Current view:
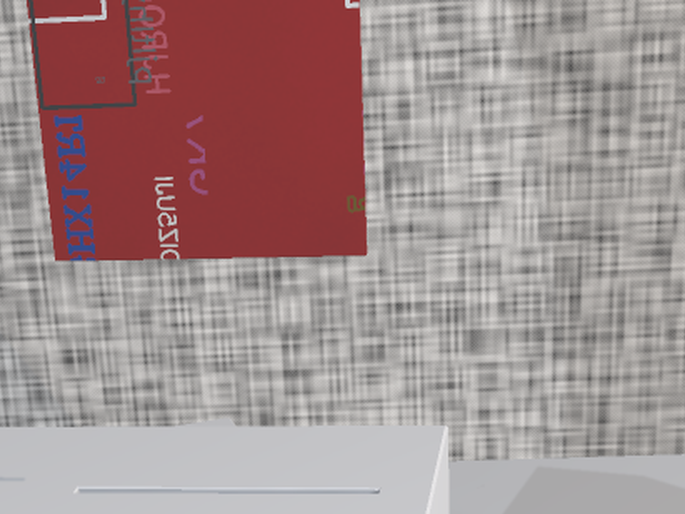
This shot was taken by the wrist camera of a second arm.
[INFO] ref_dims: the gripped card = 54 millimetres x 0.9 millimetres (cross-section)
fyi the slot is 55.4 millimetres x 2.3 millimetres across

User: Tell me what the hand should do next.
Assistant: It's lined up and straight, so push it straight in.
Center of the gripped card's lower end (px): (208, 258)
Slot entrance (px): (224, 490)
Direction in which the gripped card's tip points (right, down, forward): [0.08, 0.89, 0.46]
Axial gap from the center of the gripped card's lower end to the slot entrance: 42.4 mm
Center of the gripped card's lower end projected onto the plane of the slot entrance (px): (225, 489)
